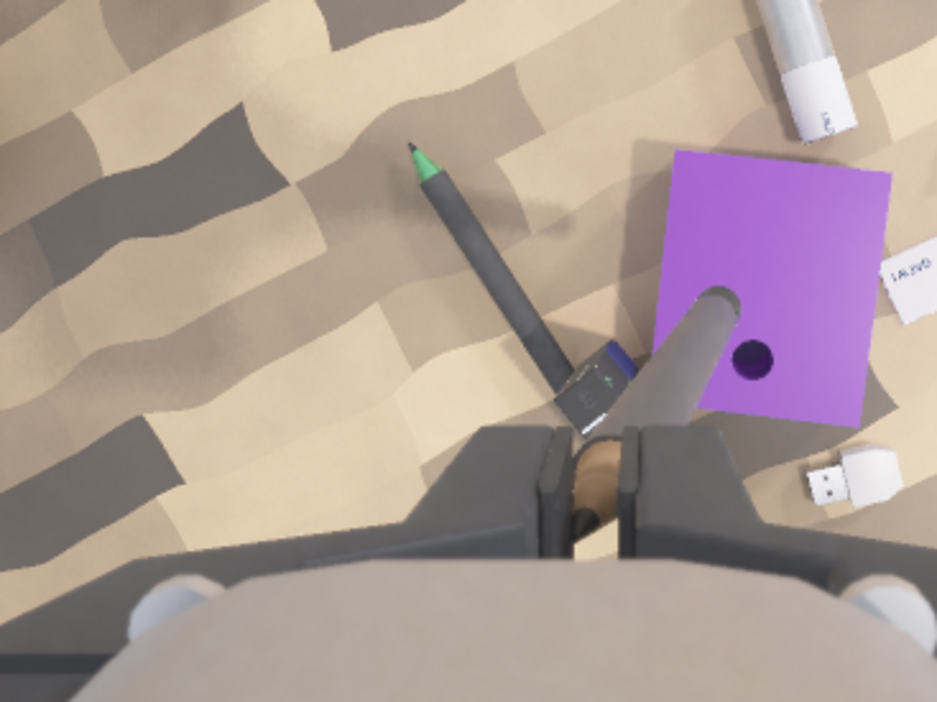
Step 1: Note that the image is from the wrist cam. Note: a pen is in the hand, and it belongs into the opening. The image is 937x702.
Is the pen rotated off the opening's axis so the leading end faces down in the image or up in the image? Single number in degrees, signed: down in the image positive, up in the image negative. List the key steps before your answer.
Leading end at (718, 307)
50 mm back along its center line: (685, 360)
If it were straight, that would be at (722, 341)
The difference has a component of 20.0 px down in the image
At about 5.77 px/mm, that's 20.0 / 5.77 = 3.5 mm
Its back end leans asin(3.5 / 50) = 4° that way, so its leading end points up in the image
So: -4
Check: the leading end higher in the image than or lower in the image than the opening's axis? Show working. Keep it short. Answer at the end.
Leading end at (718, 307), opening at (752, 360)
Gap along the axis ≈ 77.7 mm
Pushed straight in, it lands at (715, 277)
Its miss has a component of 82.6 px up in the image
Scale that way ≈ 3.27 px/mm
Offset = 82.6 / 3.27 = 25.3 mm
So: Higher
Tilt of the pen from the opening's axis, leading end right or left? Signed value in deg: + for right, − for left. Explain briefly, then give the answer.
Leading end at (718, 307)
50 mm back along its center line: (685, 360)
If it were straight, that would be at (722, 341)
The difference has a component of 37.1 px left
At about 5.84 px/mm, that's 37.1 / 5.84 = 6.4 mm
Its back end leans asin(6.4 / 50) = 7° that way, so its leading end points right
So: 7
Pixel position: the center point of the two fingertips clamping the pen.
(598, 499)
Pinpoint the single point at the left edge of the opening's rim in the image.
(731, 360)
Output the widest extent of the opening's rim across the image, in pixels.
42 px
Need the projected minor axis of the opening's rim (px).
41 px
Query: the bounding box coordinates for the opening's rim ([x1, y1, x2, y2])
[731, 339, 773, 380]
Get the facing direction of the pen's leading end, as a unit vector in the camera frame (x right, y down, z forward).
[0.18, -0.16, 0.97]
